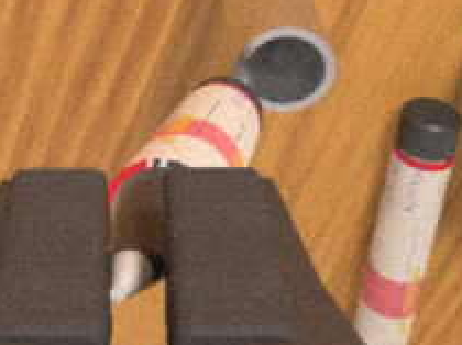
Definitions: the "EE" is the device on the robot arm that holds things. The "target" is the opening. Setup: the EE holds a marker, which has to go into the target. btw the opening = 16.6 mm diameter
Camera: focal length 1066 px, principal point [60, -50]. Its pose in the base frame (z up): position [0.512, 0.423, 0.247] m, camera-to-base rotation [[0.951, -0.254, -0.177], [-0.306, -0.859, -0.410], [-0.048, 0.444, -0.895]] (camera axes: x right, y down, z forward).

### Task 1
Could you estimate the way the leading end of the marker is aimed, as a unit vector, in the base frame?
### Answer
[0.06, -0.46, -0.88]

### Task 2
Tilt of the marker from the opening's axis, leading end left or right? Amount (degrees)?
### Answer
5 degrees right

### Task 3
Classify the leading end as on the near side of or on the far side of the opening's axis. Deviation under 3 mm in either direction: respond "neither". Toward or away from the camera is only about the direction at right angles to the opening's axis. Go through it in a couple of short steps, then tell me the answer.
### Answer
Leading end at [224, 113], opening at [285, 70]
Gap along the axis ≈ 8.2 mm
Pushed straight in, it lands at [220, 91]
Its miss has a component of 8.8 px to the far side
Scale that way ≈ 4.04 px/mm
Offset = 8.8 / 4.04 = 2.2 mm
So: neither

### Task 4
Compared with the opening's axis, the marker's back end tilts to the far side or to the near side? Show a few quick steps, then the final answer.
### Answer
Leading end at [224, 113]
50 mm back along its center line: [194, 164]
If it were straight, that would be at [252, 294]
The difference has a component of 113.0 px to the near side
At about 4.94 px/mm, that's 113.0 / 4.94 = 22.9 mm
Its back end leans asin(22.9 / 50) = 27° that way, so its leading end points to the far side
So: near side

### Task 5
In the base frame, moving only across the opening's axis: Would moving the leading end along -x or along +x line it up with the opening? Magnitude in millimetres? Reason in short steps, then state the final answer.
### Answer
Move right ≈ 13.8 mm, along [1.00, -0.06, 0.00]
Move to the far side ≈ -2.2 mm, along [-0.06, -1.00, 0.00]
x: 13.8 × 1.0 + -2.2 × -0.06 = 13.9 mm
So: 13.9 mm +x

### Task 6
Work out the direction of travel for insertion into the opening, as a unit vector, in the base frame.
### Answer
[0.00, 0.00, -1.00]

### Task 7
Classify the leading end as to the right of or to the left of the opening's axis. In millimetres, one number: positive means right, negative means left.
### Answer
-13.8

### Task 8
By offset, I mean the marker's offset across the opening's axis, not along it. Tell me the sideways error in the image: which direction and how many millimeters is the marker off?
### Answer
Left, 13.8 mm
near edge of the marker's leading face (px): [219, 80]
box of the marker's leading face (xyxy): [191, 80, 258, 147]
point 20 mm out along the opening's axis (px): [300, 128]
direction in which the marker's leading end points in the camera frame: [0.24, -0.01, 0.97]
